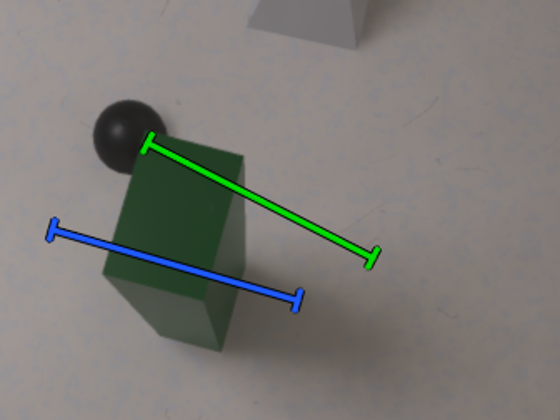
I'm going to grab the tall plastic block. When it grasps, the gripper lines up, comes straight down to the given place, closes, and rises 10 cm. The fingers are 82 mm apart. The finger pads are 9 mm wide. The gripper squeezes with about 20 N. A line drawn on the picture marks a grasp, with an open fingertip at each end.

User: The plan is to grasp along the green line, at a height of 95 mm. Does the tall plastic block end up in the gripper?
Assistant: No
